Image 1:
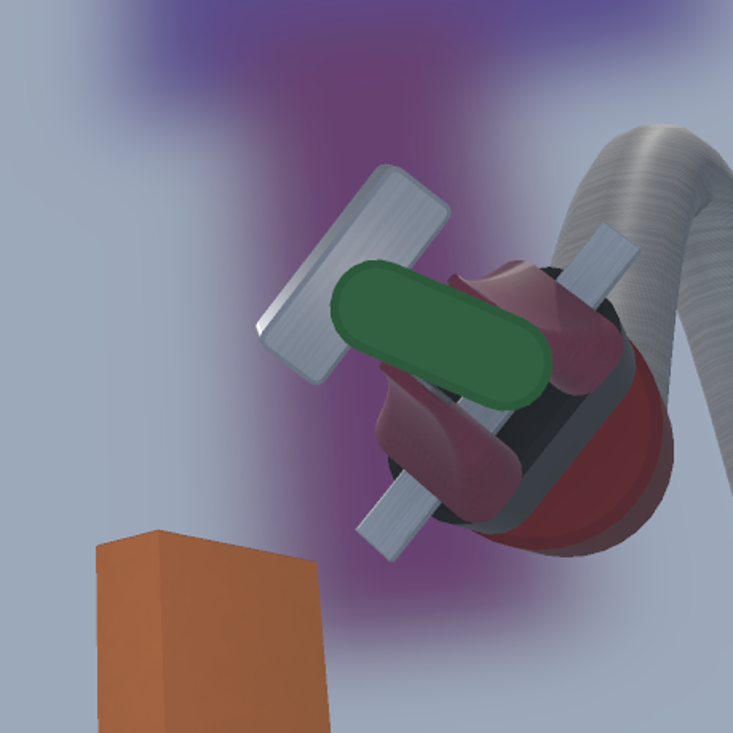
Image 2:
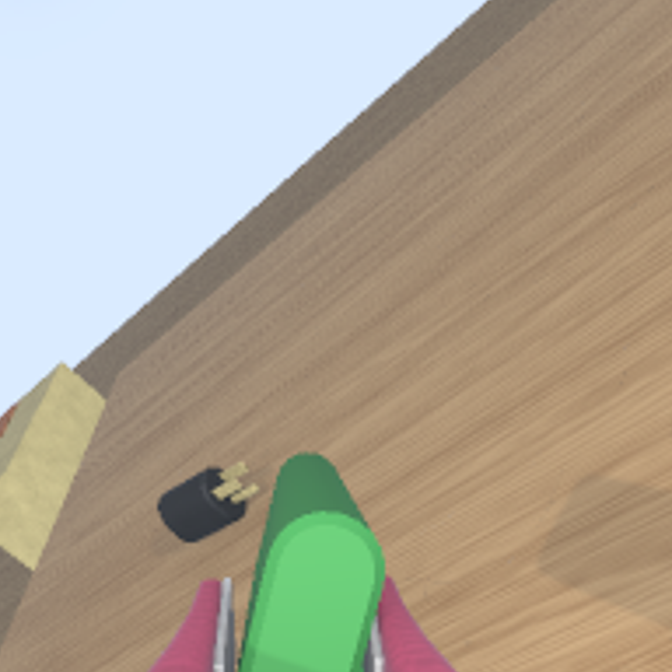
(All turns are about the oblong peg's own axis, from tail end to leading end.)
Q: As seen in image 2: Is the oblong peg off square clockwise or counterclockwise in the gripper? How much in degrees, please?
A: Clockwise, 16°

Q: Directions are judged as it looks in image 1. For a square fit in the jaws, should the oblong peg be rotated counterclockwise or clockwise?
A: Clockwise

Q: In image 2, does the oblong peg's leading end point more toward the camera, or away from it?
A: Away

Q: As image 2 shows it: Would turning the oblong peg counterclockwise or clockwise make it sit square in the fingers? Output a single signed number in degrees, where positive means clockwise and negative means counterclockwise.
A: -16
